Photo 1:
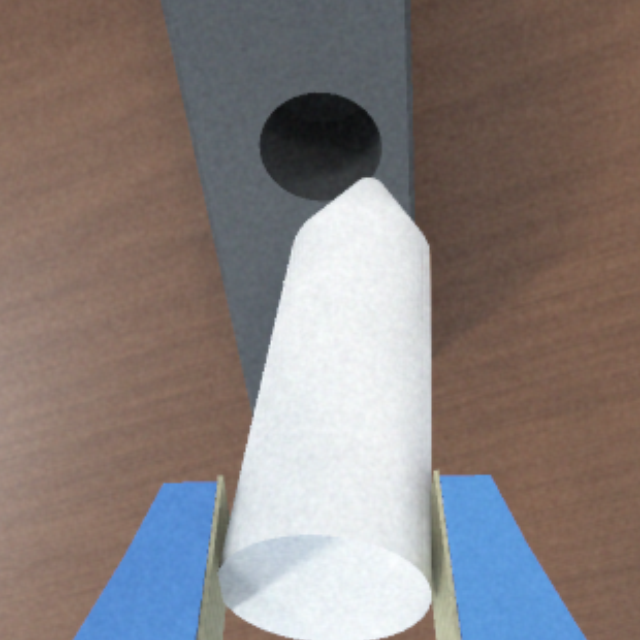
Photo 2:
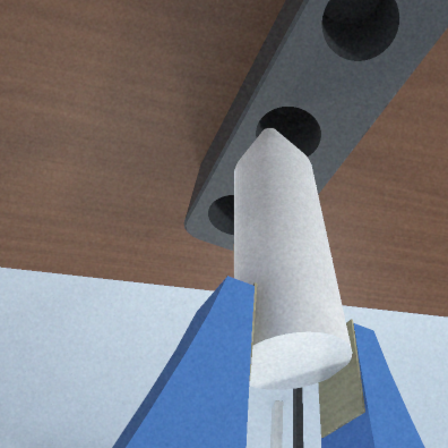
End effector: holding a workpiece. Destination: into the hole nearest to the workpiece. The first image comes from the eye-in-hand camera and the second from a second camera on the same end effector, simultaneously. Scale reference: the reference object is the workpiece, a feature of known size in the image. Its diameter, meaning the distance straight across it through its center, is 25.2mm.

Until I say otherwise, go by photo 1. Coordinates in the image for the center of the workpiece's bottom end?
(369, 190)
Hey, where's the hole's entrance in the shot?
(321, 149)
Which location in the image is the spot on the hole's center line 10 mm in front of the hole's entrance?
(320, 173)
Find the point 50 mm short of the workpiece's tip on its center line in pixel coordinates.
(348, 372)
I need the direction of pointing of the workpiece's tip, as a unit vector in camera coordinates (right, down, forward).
[0.04, -0.64, 0.77]
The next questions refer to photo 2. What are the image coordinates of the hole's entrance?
(288, 135)
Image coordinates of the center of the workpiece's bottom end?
(269, 135)
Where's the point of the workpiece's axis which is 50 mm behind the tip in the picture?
(280, 239)
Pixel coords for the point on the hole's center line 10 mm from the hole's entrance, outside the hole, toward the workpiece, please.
(288, 150)
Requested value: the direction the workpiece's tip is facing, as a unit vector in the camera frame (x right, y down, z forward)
[-0.16, -0.66, 0.73]
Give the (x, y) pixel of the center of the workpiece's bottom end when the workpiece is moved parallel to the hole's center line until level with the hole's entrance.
(271, 118)
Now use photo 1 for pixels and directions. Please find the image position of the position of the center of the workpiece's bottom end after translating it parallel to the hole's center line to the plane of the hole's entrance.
(367, 161)
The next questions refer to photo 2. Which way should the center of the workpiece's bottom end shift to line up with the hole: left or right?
Right
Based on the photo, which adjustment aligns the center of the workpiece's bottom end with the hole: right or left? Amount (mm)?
Right, 7.2 mm
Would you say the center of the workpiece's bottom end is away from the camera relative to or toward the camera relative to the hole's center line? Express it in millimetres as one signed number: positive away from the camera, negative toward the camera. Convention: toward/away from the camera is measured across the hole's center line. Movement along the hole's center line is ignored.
-7.4
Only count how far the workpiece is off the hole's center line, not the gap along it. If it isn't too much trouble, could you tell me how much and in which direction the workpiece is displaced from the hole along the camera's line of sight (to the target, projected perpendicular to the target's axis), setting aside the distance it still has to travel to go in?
7.4 mm toward the camera
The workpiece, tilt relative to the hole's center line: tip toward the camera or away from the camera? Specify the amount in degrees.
Toward, 1°
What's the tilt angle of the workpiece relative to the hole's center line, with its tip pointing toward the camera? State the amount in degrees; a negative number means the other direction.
1
